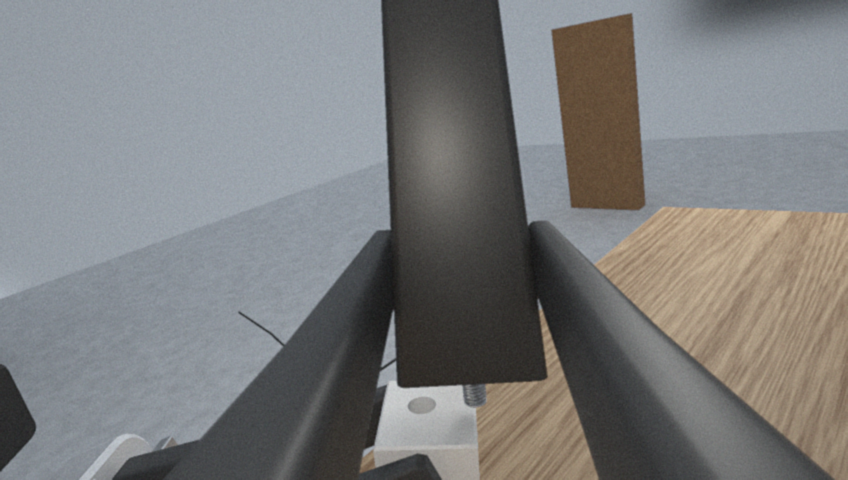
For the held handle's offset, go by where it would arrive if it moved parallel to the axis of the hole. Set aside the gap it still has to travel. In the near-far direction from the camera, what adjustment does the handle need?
Move it farther from the camera.
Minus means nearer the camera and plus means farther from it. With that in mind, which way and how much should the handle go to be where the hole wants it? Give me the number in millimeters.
+4.0 mm
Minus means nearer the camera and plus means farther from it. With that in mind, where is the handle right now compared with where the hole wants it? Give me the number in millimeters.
-4.0 mm
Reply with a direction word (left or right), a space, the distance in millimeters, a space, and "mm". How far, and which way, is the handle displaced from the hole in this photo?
right 13.8 mm
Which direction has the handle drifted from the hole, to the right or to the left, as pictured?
It has drifted to the right.
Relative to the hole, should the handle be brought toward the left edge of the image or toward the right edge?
It should be brought toward the left edge.
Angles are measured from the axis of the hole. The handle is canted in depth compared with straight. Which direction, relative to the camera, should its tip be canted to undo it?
Away from the camera
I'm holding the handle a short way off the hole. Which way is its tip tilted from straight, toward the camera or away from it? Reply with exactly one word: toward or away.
toward
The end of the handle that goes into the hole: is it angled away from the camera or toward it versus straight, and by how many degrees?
Toward the camera, 6°
